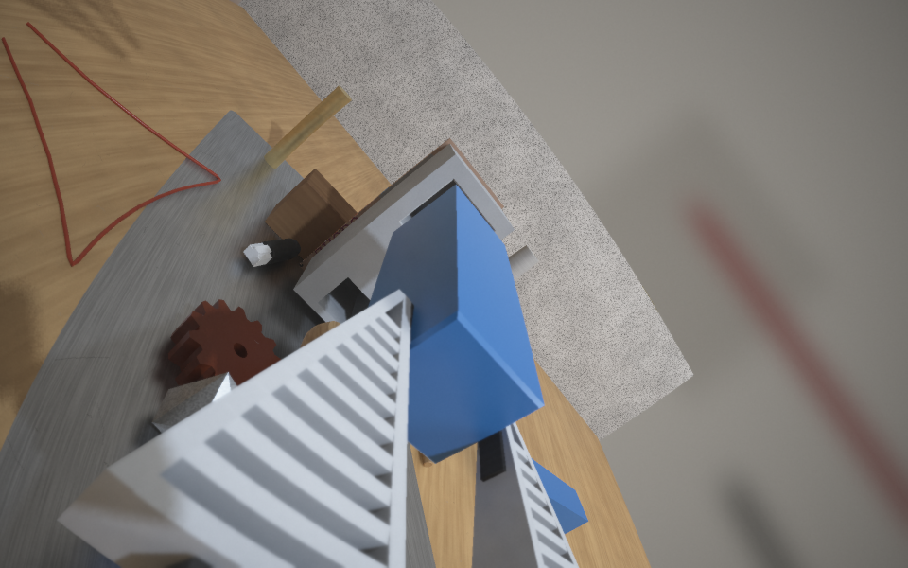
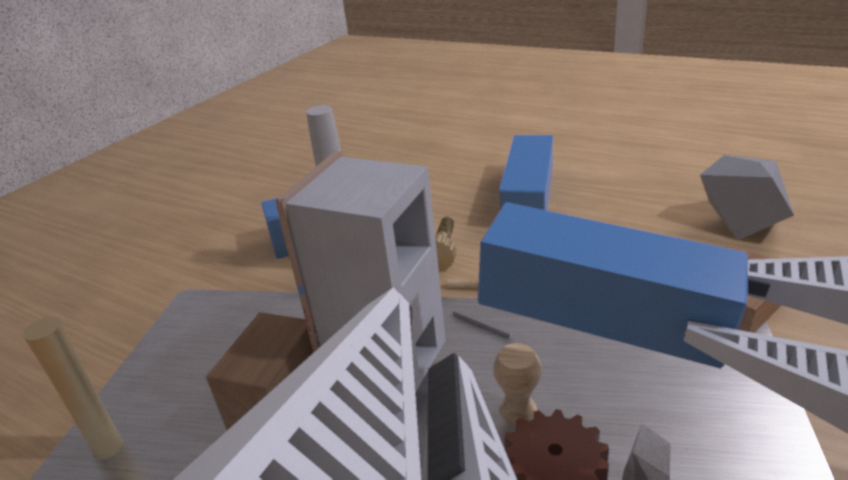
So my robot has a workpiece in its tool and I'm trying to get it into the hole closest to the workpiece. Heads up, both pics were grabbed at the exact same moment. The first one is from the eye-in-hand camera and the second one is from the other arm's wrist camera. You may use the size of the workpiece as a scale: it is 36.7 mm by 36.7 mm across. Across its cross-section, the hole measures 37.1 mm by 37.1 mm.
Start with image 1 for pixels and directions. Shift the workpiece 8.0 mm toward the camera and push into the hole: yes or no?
No. That move goes the wrong way. Tilt the workpiece's back end 4° right and 3° toward the camera, pivoting on its tip. Shift the workpiece 8.0 mm away from the camera. Then slide it straight in.
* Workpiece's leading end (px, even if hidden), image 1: (449, 237)
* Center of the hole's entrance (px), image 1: (447, 226)
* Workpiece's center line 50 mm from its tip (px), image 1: (447, 288)
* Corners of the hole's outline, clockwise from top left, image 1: (400, 221), (453, 180), (493, 230), (442, 269)
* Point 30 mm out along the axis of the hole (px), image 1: (450, 243)
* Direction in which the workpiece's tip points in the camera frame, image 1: [0.00, -0.45, 0.89]
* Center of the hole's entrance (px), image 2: (413, 236)
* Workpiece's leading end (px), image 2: (490, 252)
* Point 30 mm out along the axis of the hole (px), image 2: (466, 245)
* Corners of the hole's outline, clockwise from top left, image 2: (424, 189), (430, 247), (402, 285), (393, 224)
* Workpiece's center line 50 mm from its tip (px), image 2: (593, 276)
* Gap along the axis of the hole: 45.4 mm
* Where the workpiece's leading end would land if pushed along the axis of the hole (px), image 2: (406, 238)
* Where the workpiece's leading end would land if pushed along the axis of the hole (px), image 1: (444, 212)
